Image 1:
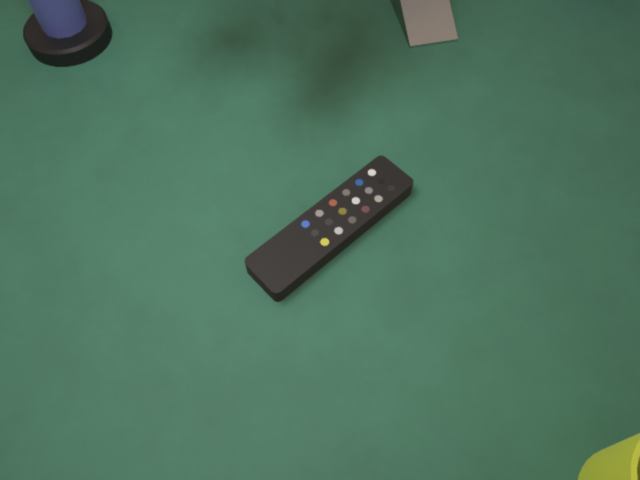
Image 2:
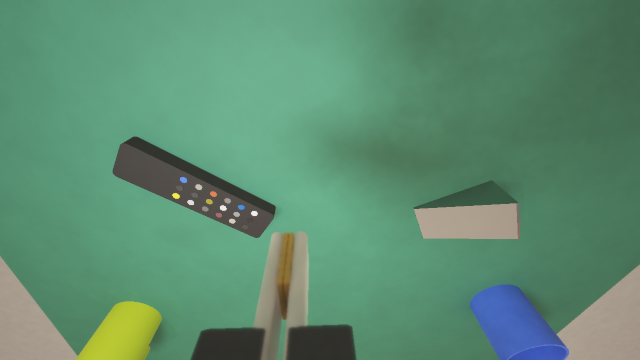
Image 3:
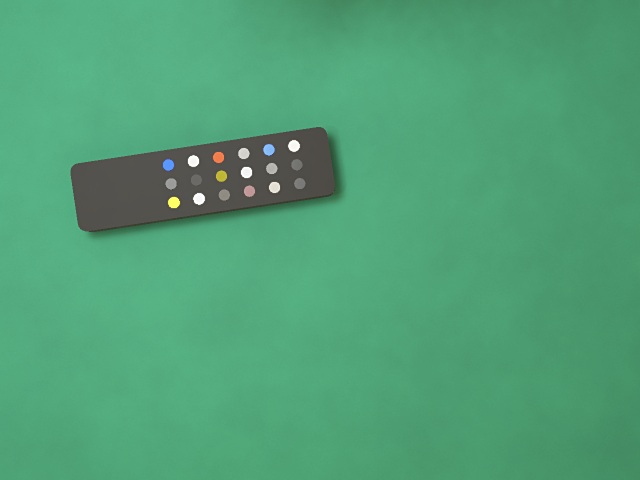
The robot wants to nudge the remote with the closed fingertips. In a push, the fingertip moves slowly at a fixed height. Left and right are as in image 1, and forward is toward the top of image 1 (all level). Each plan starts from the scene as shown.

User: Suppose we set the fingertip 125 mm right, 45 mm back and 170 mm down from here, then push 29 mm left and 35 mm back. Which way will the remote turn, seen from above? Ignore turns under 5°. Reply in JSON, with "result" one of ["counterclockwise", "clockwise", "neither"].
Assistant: {"result": "neither"}

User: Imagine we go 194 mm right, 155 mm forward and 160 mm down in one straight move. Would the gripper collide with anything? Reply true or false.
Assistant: true

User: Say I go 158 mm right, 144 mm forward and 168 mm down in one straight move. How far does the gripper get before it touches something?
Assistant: About 249 mm

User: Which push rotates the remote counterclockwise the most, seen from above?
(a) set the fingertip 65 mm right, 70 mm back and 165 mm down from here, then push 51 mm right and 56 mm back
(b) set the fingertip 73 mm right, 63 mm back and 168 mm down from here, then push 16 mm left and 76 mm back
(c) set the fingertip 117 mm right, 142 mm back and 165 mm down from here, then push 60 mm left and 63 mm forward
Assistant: (c)

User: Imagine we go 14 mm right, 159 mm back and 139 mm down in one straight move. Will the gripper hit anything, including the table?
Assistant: No.

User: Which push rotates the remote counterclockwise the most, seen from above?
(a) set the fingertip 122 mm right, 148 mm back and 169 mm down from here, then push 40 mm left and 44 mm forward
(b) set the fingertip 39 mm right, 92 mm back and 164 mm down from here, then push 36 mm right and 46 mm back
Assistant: (a)
